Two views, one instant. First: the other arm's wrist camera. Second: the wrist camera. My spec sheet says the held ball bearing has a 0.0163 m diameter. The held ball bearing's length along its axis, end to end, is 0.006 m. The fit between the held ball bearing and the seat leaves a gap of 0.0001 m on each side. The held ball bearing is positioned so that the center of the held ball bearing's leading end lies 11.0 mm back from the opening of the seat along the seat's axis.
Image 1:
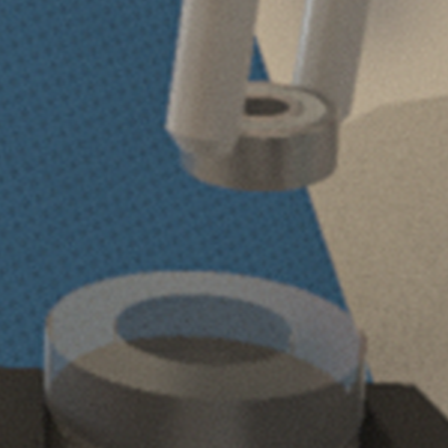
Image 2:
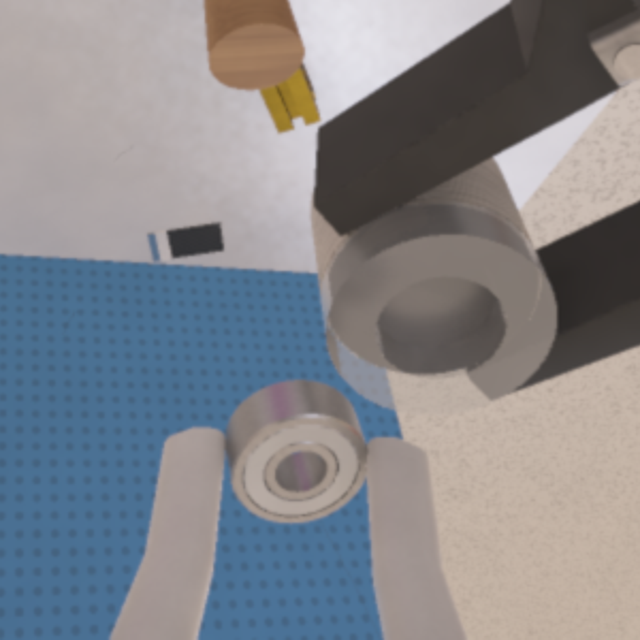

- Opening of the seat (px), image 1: (203, 327)
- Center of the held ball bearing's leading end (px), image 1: (258, 159)
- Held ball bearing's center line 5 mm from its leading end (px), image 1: (259, 115)
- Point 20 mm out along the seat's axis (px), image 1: (212, 117)
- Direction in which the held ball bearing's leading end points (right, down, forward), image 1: [0.05, 0.92, 0.38]
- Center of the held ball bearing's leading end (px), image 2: (291, 434)
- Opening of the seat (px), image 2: (441, 329)
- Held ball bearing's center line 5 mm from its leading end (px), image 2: (299, 465)
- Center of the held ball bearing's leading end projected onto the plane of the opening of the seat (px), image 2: (286, 369)
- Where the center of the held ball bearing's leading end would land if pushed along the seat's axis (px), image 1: (252, 257)
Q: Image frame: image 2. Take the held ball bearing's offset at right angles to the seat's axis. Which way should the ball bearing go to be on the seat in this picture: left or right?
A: right
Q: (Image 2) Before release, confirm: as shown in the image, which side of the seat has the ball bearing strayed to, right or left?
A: Left
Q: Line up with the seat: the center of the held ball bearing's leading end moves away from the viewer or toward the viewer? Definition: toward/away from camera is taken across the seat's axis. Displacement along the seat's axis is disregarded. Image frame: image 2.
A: Toward
